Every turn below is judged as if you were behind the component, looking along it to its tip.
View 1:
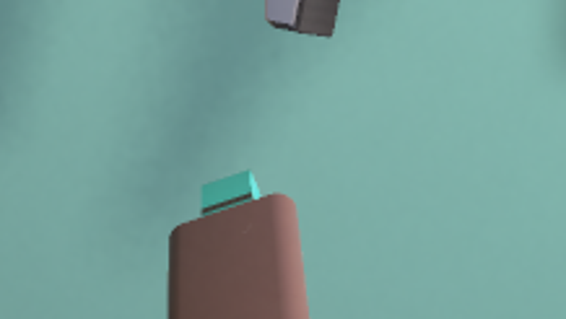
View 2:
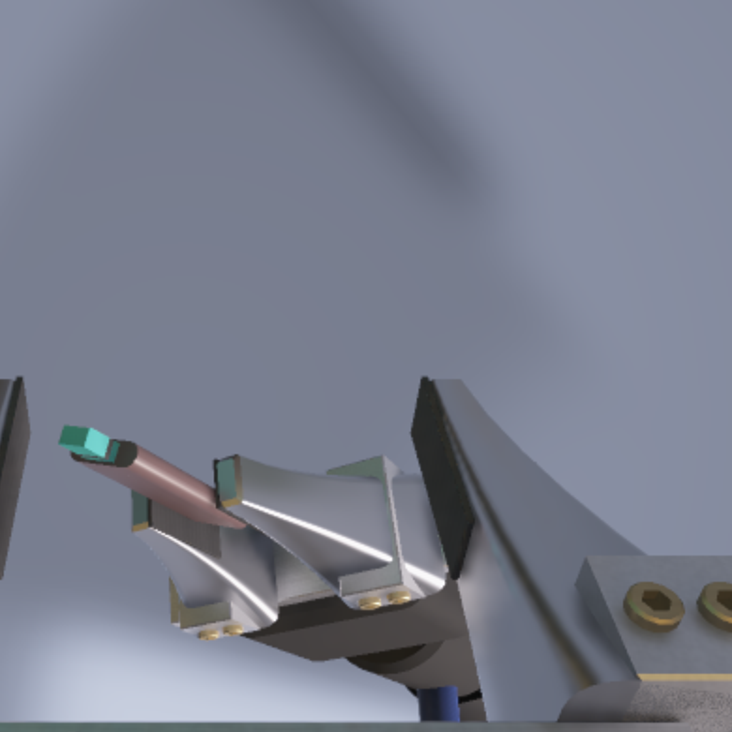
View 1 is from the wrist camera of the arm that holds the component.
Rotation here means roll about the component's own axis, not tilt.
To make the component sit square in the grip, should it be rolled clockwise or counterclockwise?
Clockwise
